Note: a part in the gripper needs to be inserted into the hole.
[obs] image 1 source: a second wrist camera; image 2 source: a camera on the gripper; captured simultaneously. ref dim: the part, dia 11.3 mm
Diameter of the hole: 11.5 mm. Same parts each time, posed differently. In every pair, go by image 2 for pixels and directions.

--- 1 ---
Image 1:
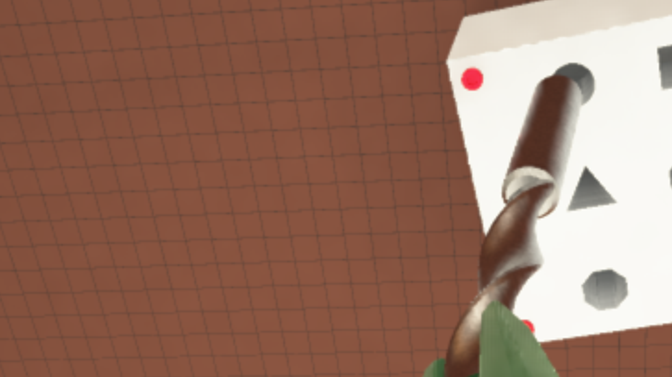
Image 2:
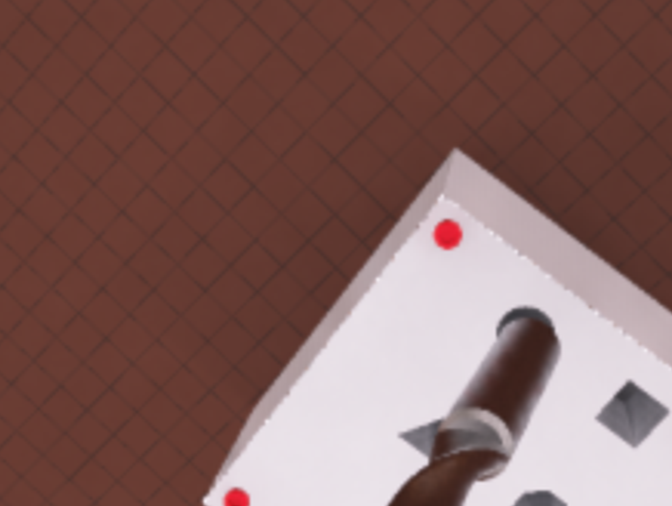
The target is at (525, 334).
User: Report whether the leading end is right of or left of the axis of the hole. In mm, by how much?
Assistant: 0.7 mm right
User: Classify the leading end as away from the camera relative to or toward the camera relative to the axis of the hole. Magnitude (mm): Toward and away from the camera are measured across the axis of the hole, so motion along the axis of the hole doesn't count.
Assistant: 5.7 mm toward
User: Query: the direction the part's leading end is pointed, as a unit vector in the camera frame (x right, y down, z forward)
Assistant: [0.30, -0.30, 0.90]

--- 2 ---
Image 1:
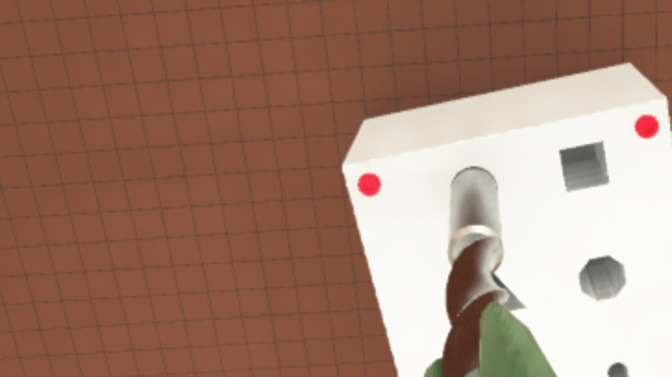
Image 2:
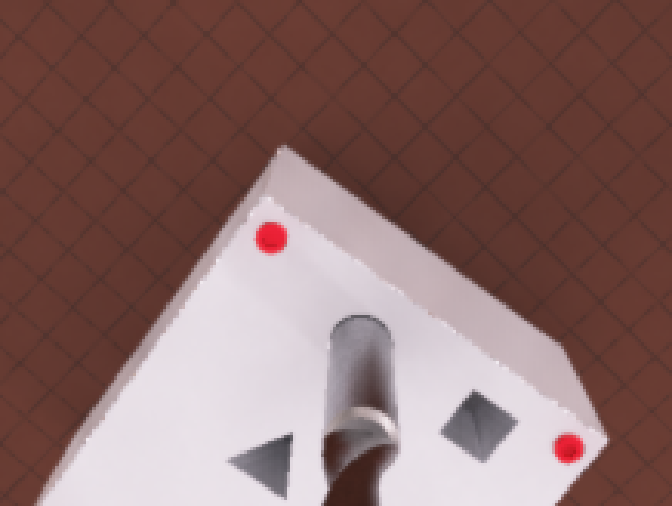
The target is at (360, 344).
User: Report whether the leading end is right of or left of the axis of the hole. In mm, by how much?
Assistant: 0.0 mm
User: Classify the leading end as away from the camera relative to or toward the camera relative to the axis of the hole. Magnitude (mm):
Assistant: 0.0 mm
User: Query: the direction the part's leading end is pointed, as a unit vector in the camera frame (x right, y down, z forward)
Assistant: [0.00, -0.30, 0.95]

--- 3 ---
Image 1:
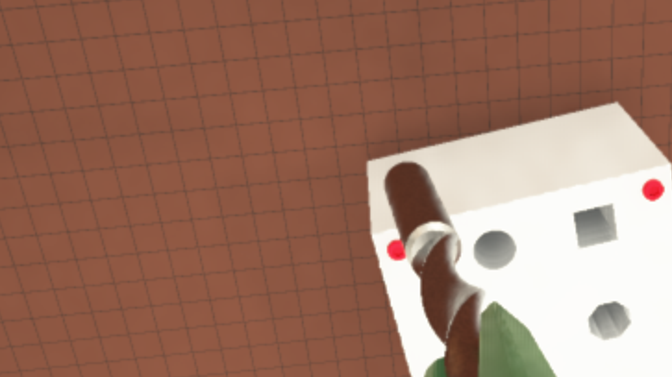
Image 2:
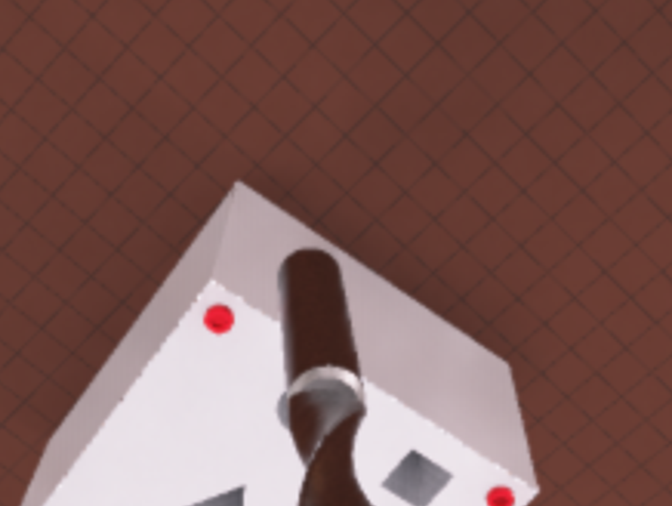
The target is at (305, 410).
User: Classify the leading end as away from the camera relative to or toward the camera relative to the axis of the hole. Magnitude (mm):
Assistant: 32.0 mm toward
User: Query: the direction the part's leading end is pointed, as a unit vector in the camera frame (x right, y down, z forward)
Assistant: [-0.09, -0.44, 0.89]

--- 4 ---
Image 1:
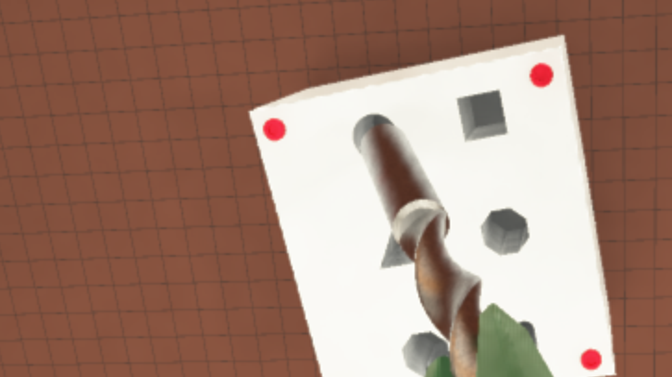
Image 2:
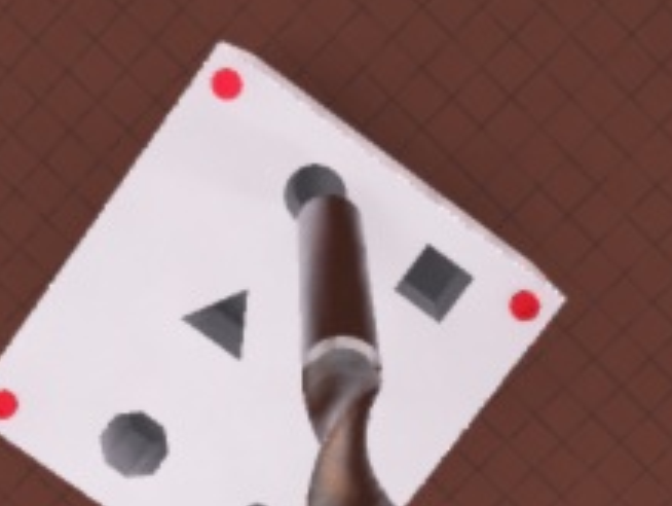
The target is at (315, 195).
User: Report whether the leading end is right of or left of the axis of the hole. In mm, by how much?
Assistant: 3.3 mm right
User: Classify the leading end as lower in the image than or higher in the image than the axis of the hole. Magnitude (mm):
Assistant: 3.4 mm lower
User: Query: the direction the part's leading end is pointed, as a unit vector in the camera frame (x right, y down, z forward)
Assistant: [-0.06, -0.54, 0.84]

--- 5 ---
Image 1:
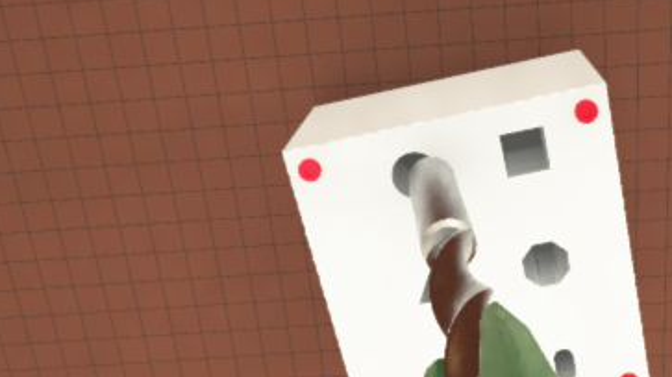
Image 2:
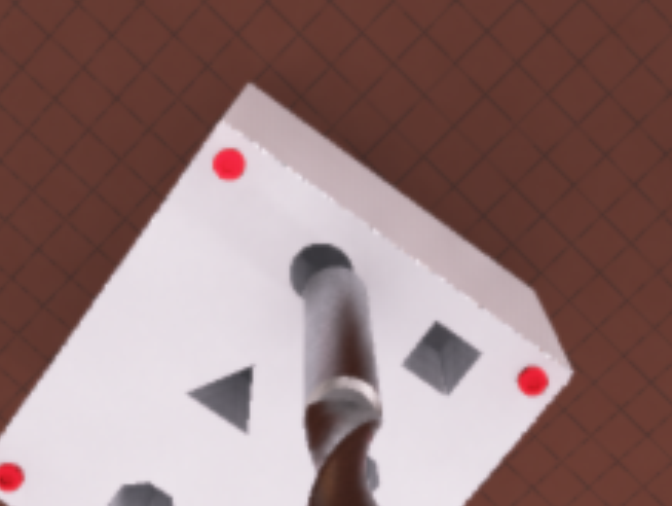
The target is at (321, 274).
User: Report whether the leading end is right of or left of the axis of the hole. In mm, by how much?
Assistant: 2.8 mm right
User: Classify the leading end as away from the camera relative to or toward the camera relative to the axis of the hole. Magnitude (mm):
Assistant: 2.7 mm away
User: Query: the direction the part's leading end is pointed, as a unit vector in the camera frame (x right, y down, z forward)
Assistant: [-0.04, -0.41, 0.91]
